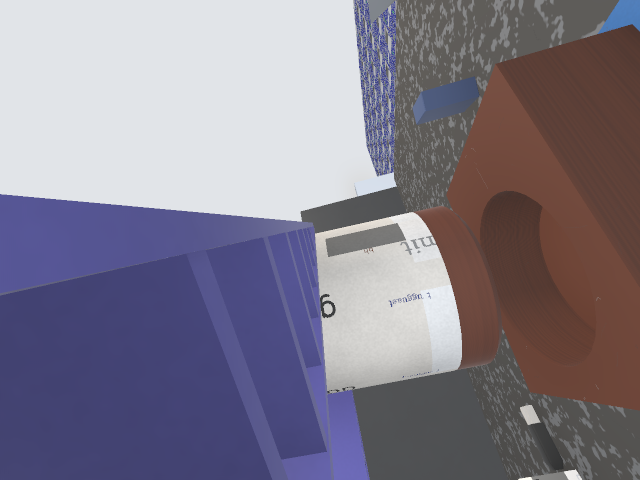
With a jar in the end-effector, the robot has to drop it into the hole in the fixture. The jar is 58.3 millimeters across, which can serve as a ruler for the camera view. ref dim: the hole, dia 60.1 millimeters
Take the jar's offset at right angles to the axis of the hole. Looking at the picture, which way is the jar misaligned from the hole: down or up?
Up
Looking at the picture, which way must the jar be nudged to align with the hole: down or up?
Down
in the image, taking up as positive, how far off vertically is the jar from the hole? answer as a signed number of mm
+2.9 mm
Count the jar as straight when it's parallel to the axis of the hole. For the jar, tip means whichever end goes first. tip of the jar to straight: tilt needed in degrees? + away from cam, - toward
-2°
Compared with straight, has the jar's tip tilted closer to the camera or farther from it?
Farther from the camera.
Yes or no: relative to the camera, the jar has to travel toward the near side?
Yes
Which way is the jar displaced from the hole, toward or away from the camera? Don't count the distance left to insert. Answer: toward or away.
away
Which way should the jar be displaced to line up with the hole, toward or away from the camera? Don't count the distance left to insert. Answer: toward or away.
toward
